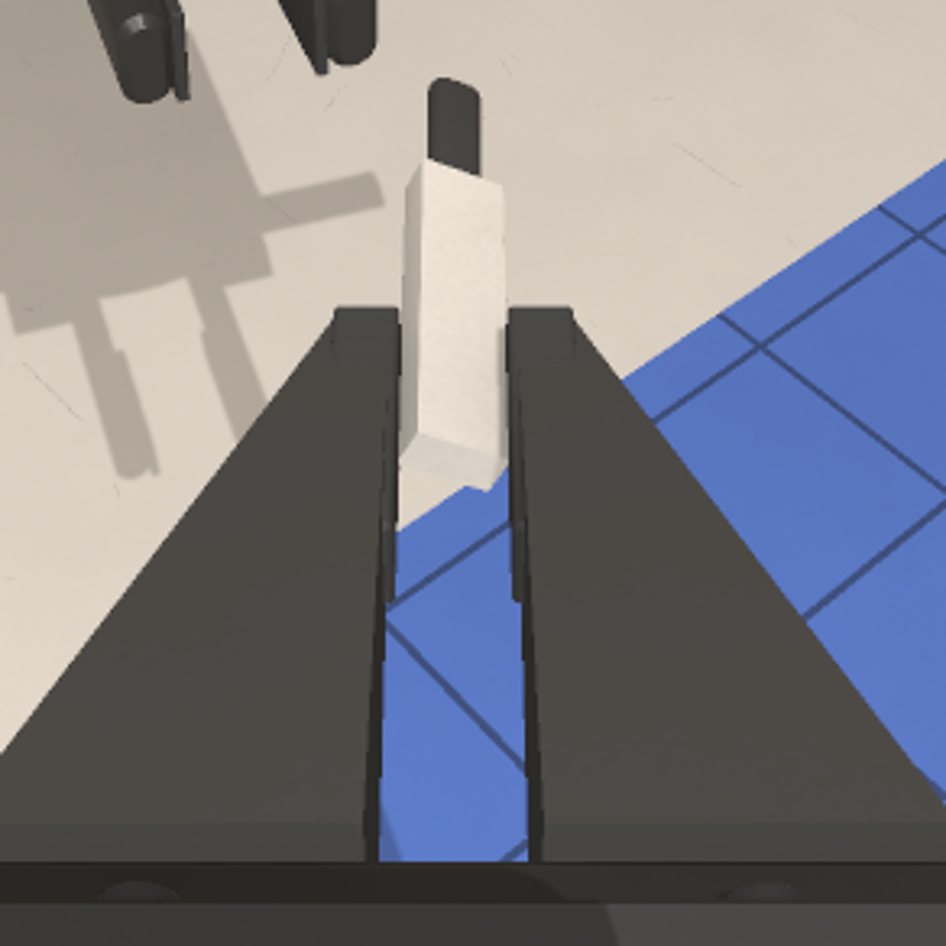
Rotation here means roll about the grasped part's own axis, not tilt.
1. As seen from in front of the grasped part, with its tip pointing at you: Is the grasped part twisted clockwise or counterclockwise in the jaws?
Counterclockwise

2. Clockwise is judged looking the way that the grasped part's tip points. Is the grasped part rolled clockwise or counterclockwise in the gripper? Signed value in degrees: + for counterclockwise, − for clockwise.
-25
